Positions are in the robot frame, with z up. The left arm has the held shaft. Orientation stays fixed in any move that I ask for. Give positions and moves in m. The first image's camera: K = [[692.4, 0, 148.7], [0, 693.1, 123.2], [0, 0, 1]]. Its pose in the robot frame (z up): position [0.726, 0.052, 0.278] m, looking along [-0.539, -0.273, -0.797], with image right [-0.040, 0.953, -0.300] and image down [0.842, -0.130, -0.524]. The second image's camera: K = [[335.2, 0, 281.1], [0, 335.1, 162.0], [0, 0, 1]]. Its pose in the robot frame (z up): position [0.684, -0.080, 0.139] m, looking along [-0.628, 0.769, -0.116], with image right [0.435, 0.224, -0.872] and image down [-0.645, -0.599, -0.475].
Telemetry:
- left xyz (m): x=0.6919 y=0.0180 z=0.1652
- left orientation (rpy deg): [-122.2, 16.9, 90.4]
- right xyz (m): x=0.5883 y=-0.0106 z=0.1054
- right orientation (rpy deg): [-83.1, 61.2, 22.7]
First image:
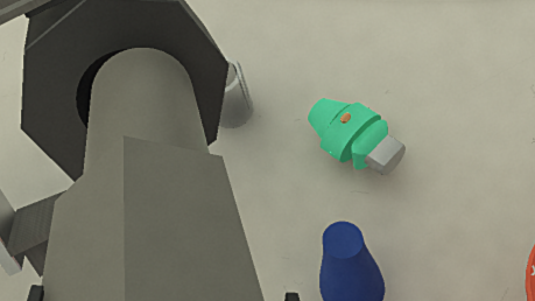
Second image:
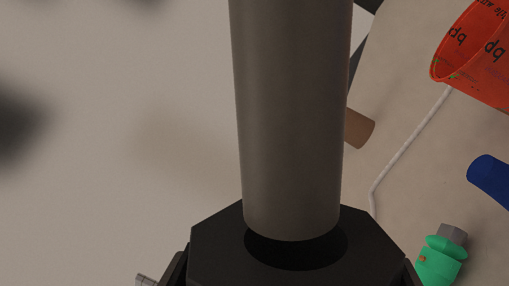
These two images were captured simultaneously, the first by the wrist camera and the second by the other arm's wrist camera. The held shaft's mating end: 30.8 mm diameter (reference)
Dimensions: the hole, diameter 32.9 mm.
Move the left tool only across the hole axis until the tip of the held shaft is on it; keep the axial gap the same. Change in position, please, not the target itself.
x=0.0024 y=-0.0042 z=-0.0016

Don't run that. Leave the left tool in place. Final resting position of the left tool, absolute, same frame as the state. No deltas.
x=0.6919 y=0.0180 z=0.1652
